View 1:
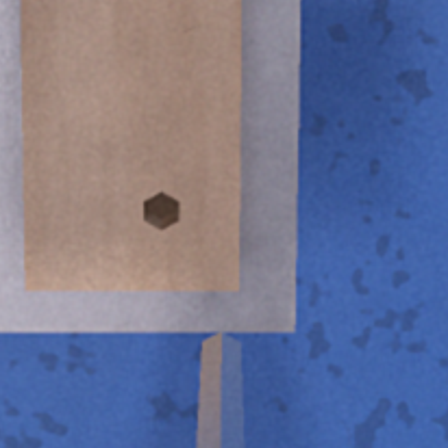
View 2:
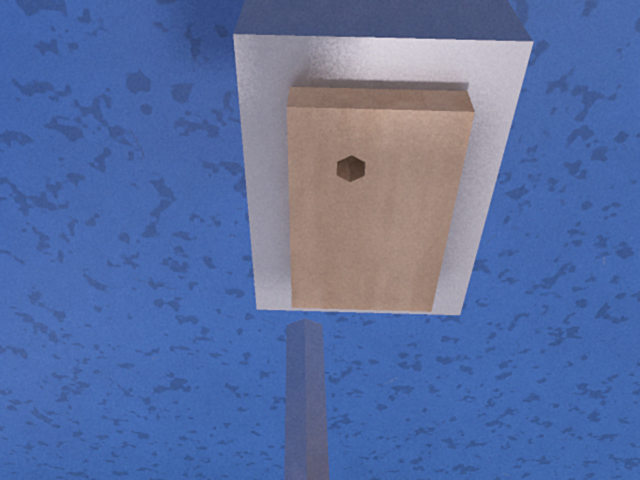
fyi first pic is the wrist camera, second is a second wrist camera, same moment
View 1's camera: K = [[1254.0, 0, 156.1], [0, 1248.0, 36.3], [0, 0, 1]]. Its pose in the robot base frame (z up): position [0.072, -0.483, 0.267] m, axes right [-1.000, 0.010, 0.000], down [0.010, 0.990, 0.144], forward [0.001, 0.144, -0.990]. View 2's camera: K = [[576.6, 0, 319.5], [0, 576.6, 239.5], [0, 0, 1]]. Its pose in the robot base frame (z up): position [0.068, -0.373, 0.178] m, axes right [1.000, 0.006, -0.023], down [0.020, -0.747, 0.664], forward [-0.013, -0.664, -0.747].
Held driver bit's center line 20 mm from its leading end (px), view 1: (220,425)

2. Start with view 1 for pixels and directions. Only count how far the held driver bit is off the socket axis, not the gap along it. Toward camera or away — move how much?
5 mm toward the camera.

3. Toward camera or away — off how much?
5 mm away from the camera.
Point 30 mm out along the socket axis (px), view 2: (354,291)

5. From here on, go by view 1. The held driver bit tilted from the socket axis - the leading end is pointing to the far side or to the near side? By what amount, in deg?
Far side, 3°
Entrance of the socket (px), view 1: (161,211)

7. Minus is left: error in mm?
6 mm
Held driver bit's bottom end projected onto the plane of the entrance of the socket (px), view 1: (207,241)
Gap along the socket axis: 41 mm
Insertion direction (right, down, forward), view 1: [0.00, -0.14, 0.99]
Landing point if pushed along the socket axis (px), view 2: (314,146)
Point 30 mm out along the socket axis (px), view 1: (162,281)
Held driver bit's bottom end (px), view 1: (221,352)
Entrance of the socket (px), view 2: (350,168)
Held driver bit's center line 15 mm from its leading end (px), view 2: (306,447)
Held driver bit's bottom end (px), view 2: (304,329)
